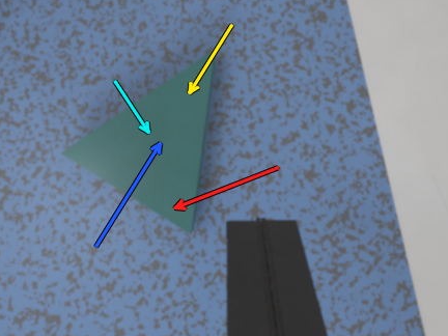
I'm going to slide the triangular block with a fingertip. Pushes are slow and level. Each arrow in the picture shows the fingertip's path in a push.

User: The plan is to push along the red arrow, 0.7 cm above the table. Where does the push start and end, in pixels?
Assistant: From [277, 167] to [175, 207]

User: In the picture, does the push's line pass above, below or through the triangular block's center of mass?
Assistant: Below it

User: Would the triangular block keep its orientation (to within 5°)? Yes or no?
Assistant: No
